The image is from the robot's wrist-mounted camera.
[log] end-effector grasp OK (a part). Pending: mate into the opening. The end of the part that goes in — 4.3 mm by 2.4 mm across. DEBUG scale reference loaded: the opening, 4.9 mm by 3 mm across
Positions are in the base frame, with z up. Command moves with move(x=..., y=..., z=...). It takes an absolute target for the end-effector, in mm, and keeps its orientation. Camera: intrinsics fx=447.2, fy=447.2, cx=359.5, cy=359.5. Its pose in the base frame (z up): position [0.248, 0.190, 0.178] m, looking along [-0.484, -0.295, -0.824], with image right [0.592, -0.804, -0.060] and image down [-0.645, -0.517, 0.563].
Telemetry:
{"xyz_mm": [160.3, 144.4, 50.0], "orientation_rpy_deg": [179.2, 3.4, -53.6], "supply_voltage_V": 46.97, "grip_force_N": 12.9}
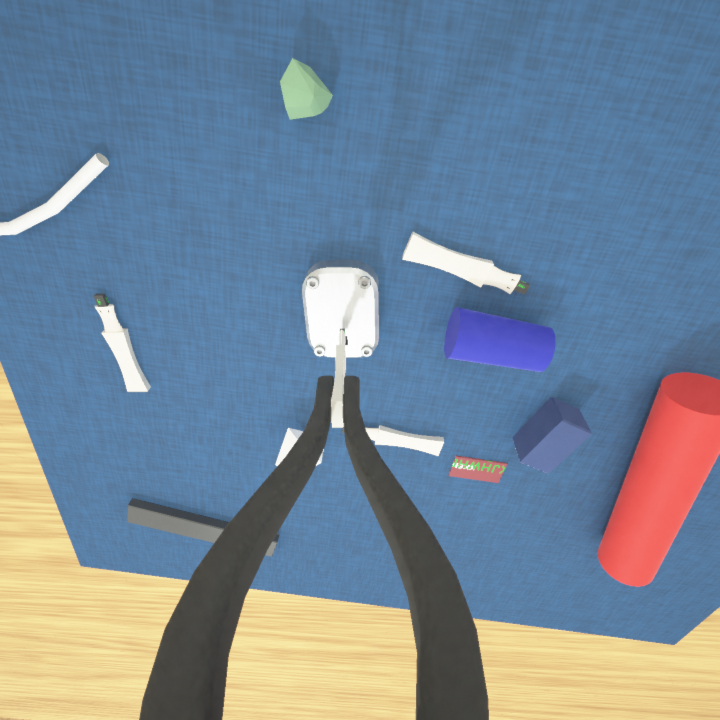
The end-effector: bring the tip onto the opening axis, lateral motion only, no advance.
move(x=156.0, y=140.6, z=50.0)
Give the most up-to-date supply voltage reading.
46.97 V
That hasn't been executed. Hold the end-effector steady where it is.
move(x=160.3, y=144.4, z=50.0)
